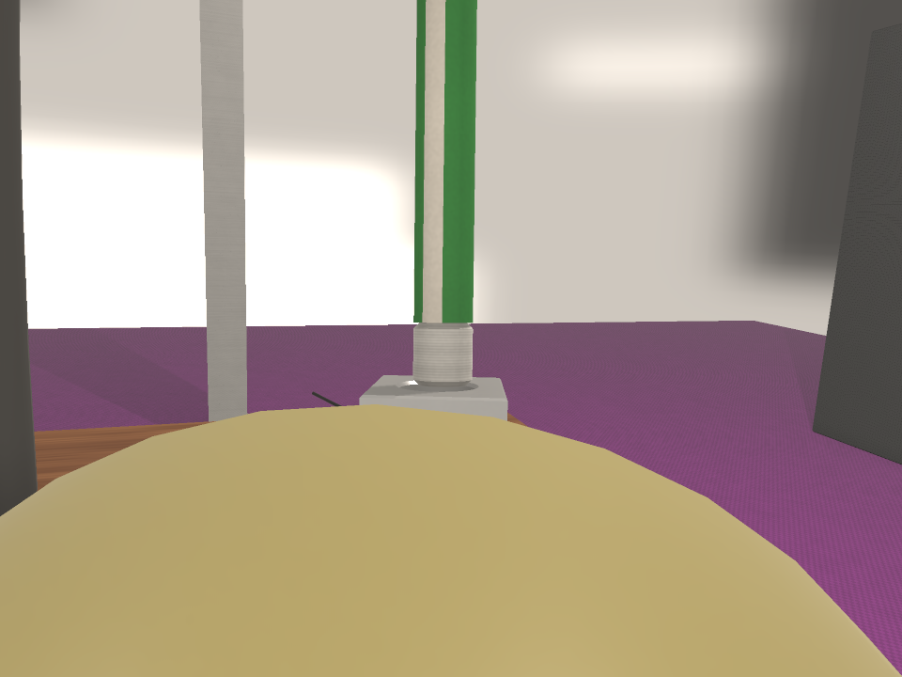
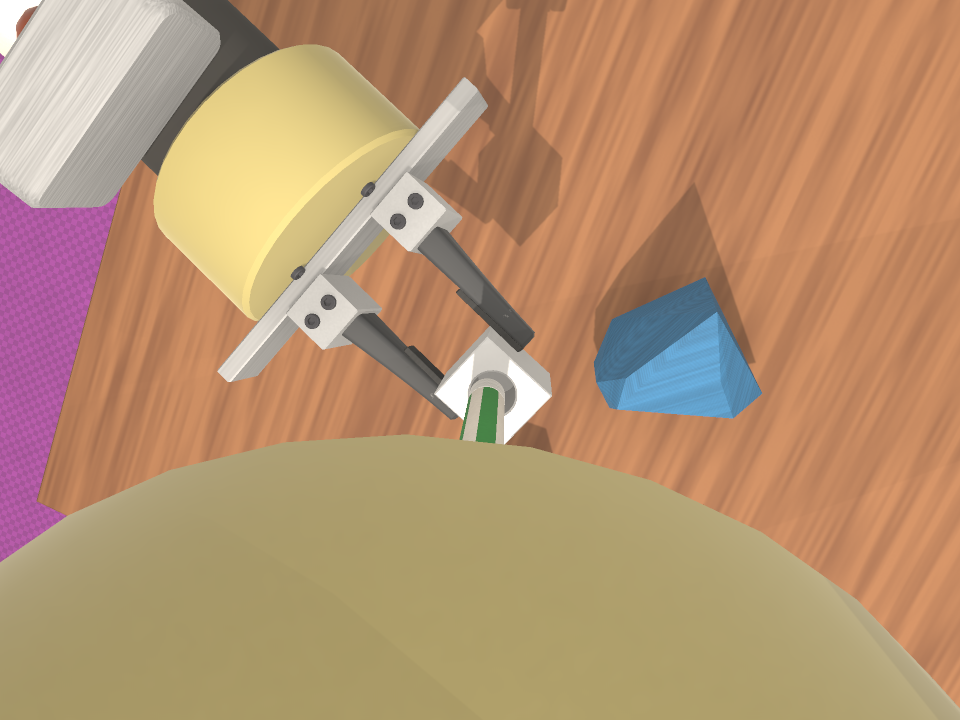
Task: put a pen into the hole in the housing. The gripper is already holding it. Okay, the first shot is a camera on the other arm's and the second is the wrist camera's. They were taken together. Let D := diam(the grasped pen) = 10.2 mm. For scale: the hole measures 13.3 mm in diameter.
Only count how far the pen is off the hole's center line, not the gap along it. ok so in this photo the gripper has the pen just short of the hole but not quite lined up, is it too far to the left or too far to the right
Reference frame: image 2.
too far to the left

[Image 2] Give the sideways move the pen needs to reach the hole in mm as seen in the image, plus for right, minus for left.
+1 mm

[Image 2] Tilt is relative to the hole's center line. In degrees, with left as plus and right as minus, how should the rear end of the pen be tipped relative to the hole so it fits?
+2°

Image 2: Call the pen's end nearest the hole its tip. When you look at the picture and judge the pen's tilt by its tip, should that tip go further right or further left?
The tip should go further right.

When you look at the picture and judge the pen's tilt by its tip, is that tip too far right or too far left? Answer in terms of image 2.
The tip is too far left.
